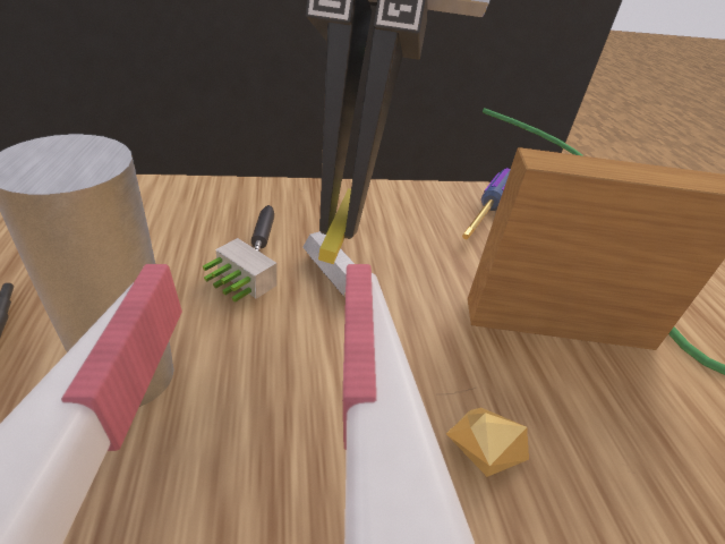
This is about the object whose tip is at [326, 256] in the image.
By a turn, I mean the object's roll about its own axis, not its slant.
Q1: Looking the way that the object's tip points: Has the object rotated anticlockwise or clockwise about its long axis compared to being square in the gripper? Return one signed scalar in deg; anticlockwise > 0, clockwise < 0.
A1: +5
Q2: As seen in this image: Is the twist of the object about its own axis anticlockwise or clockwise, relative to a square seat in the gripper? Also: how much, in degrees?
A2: 5° clockwise
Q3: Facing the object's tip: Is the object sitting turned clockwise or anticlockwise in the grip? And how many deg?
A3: 5° clockwise
